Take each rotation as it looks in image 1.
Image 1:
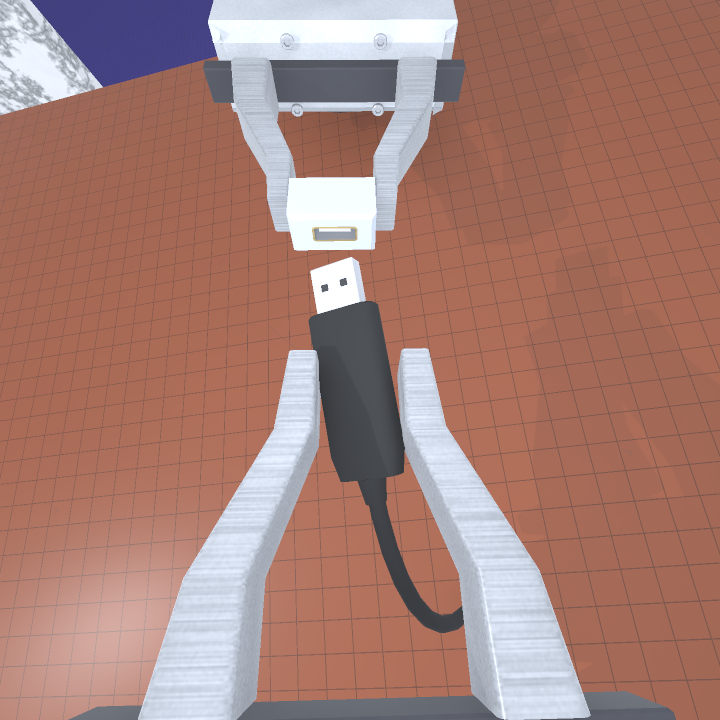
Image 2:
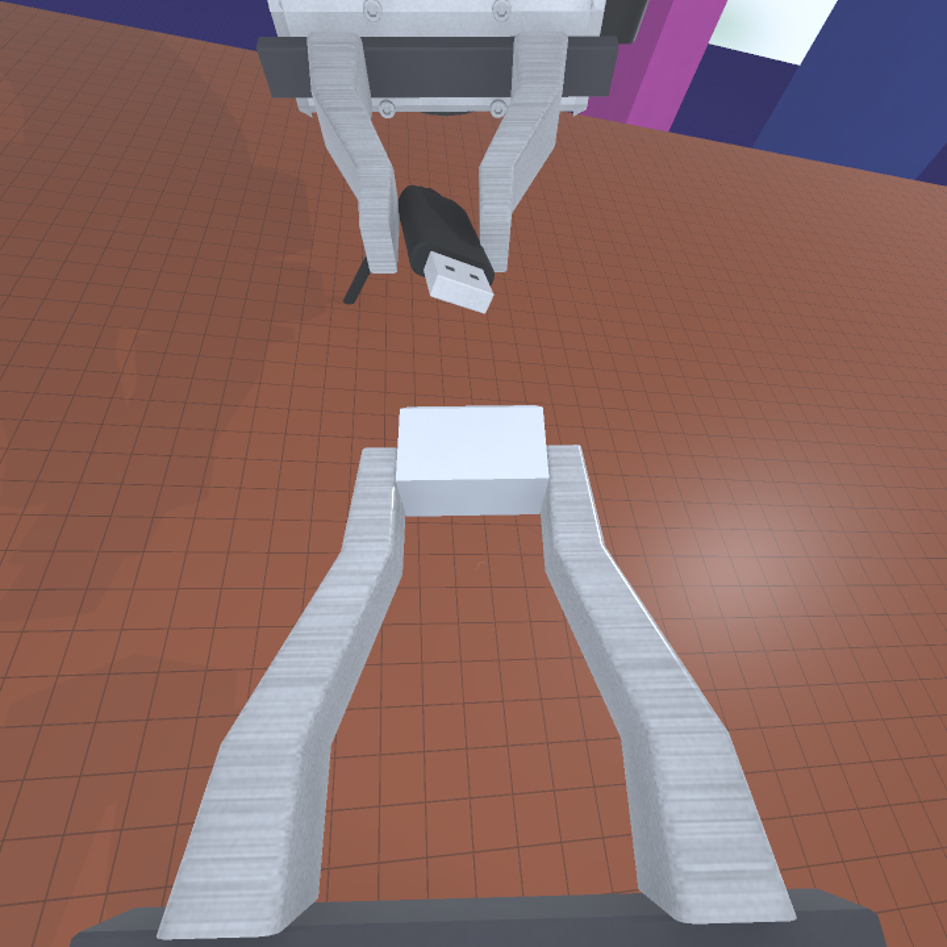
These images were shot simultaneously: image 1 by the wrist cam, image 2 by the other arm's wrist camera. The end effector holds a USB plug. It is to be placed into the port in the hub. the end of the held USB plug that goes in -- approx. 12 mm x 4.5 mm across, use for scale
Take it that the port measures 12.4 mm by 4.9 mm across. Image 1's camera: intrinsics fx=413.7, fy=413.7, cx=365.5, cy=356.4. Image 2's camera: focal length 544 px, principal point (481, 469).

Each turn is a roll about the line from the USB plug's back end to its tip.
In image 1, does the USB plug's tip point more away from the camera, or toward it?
away

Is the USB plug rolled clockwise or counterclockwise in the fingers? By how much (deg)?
counterclockwise, 24°
